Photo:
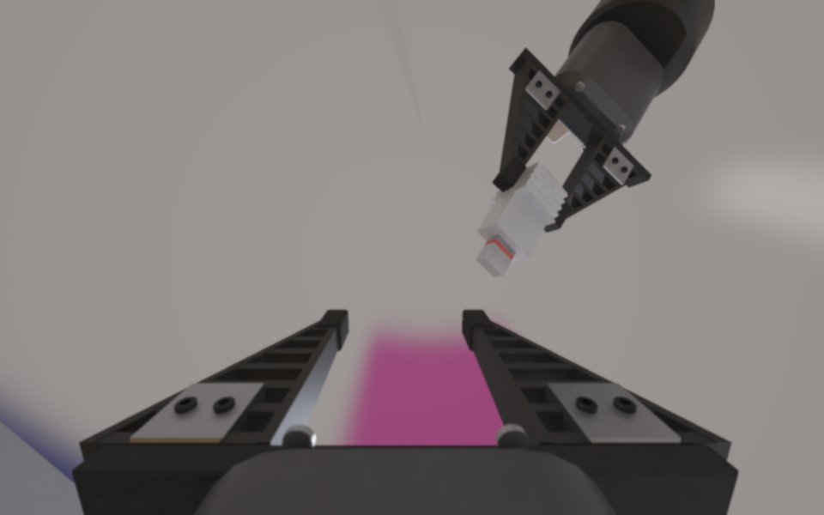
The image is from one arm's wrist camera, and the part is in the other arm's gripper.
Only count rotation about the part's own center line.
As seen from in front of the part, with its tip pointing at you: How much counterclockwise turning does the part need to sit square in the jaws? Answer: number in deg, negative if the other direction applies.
7
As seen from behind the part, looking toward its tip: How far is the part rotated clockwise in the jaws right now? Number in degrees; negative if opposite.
-7
